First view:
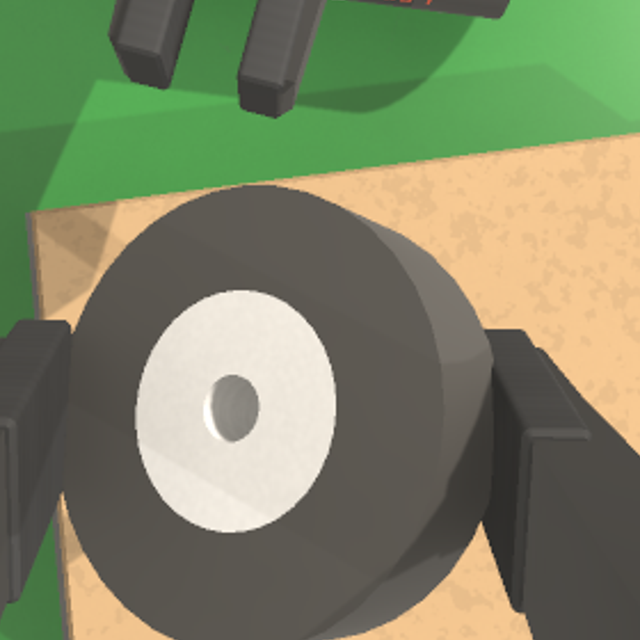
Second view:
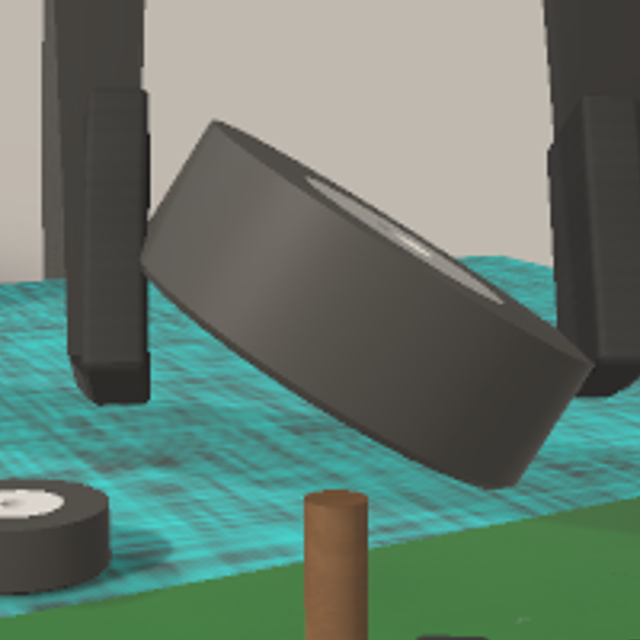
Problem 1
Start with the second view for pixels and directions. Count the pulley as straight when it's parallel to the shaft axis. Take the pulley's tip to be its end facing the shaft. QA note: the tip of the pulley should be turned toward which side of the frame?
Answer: Right
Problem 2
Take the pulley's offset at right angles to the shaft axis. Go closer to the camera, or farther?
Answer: Closer.
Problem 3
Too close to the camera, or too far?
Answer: Too far.
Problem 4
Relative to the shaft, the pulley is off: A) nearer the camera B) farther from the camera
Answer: B
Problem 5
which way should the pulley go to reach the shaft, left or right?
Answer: right
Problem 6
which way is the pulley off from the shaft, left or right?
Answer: left
